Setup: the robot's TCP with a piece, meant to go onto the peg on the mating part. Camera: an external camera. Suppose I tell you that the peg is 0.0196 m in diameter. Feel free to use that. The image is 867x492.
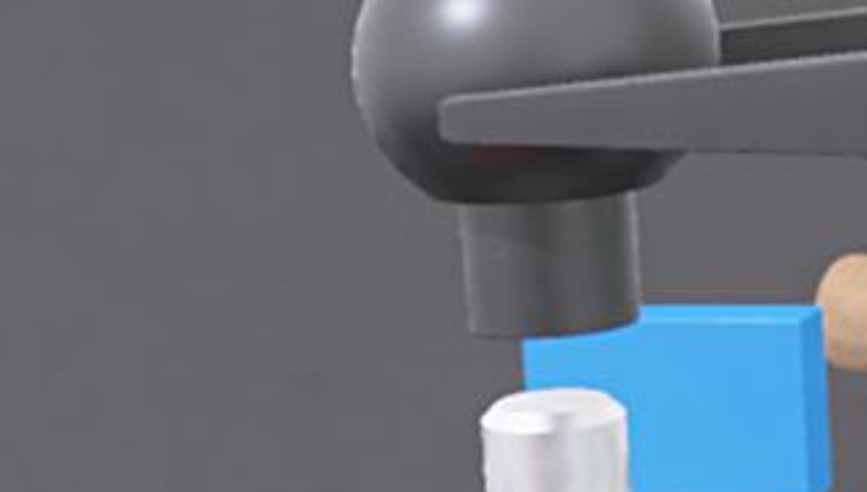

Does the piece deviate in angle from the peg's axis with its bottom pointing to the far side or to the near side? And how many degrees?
0°
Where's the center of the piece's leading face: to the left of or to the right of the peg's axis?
Right
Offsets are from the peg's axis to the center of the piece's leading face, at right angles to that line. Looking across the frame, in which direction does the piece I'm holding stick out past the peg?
To the right.
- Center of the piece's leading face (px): [555, 323]
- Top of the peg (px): [552, 401]
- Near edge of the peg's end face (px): [553, 413]
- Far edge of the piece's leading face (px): [554, 308]
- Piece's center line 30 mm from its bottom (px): [539, 102]
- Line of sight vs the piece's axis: 80°
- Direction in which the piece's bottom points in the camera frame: [0.07, 0.96, 0.28]
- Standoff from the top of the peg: 10.3 mm
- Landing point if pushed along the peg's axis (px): [560, 397]
